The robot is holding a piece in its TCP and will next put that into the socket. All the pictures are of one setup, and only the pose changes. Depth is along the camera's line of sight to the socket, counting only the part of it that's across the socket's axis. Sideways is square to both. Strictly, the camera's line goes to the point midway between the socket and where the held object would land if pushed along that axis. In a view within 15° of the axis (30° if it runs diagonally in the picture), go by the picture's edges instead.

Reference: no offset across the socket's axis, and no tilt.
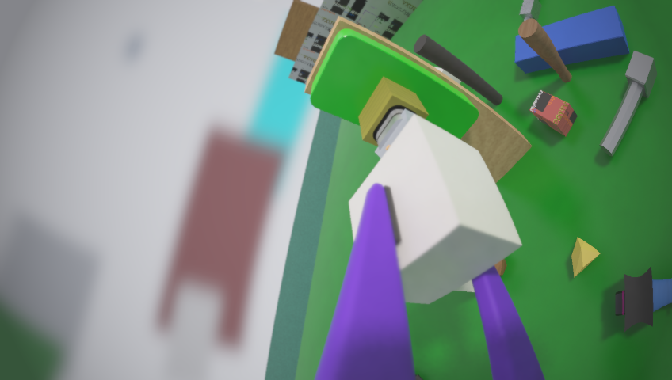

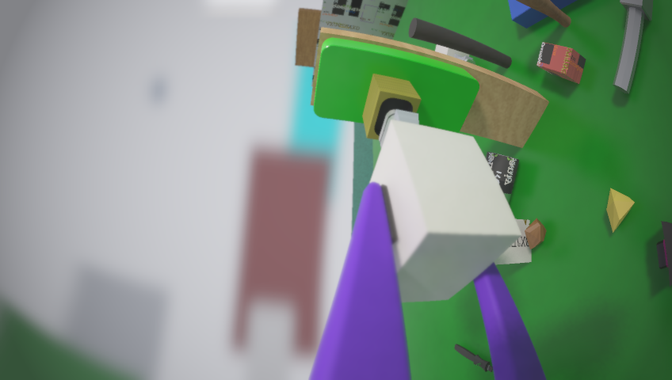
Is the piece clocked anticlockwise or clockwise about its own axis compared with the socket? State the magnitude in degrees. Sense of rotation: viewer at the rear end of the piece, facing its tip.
0 degrees

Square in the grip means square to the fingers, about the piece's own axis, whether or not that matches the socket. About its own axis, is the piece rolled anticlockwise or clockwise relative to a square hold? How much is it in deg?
Anticlockwise, 16 degrees

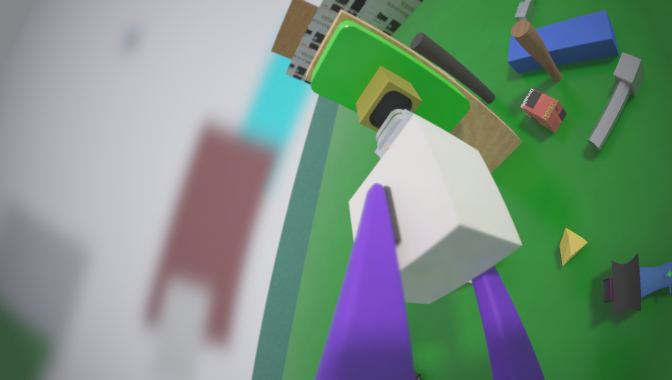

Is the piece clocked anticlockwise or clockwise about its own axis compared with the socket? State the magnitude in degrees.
Anticlockwise, 3 degrees

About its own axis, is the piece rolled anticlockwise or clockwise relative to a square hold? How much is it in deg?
0 degrees

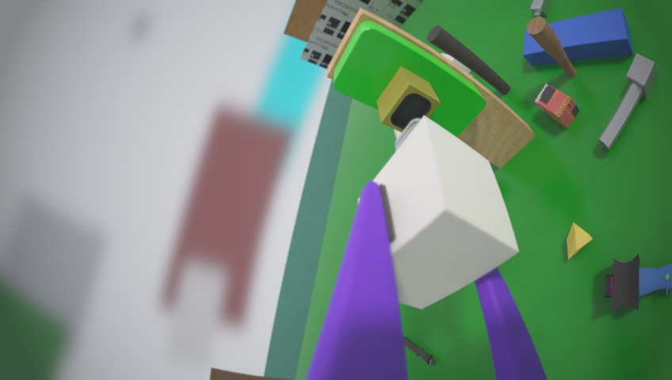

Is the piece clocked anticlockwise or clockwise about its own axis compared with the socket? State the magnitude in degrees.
0 degrees

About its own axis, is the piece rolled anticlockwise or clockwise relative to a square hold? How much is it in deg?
0 degrees

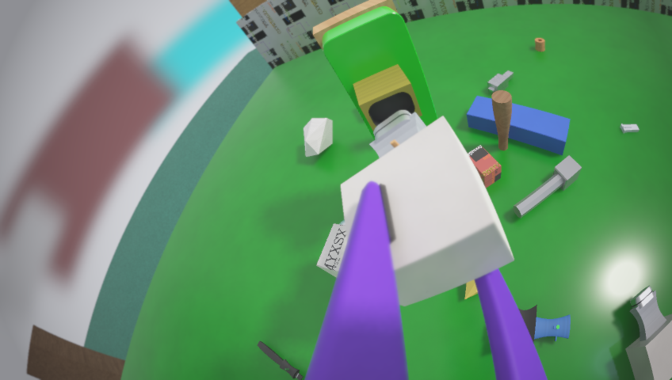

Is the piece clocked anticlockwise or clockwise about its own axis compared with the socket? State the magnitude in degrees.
Anticlockwise, 15 degrees

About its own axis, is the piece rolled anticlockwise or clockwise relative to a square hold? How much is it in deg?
Clockwise, 21 degrees

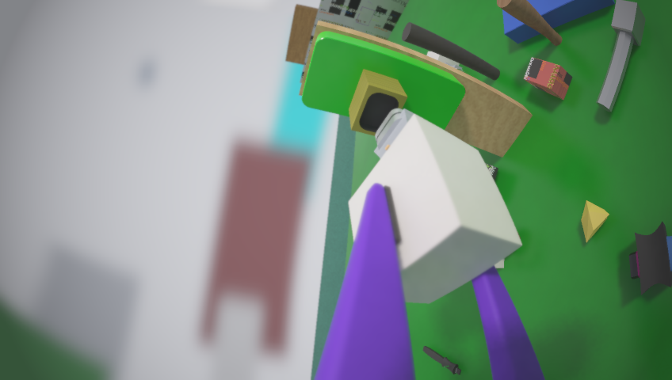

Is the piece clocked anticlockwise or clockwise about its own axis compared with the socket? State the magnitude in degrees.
Clockwise, 9 degrees

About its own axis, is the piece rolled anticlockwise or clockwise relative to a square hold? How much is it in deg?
0 degrees
